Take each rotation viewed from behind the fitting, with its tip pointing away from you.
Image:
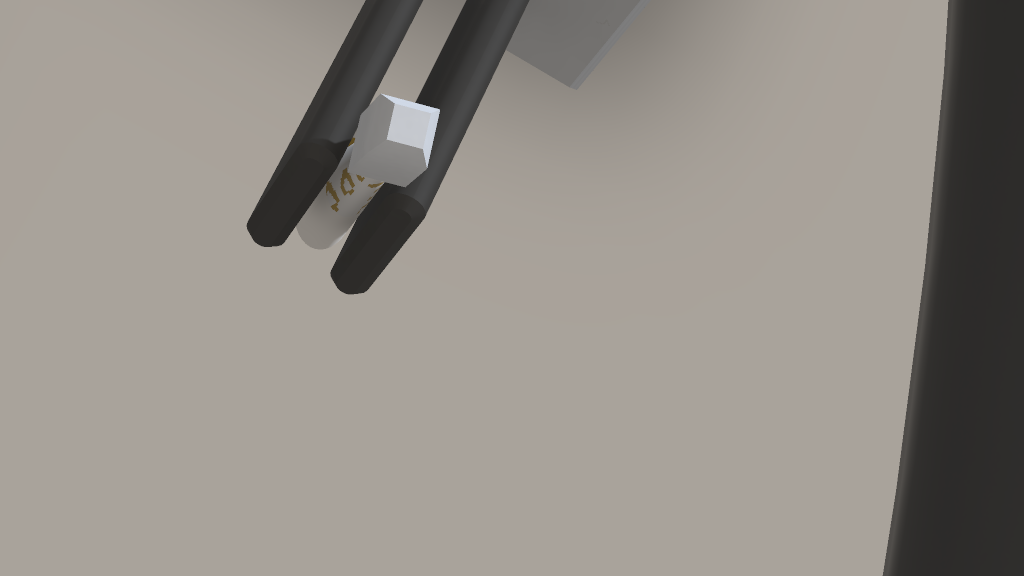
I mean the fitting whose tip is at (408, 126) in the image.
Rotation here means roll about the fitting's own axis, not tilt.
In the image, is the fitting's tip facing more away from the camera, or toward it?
toward

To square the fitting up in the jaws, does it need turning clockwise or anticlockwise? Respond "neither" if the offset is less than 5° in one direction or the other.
anticlockwise
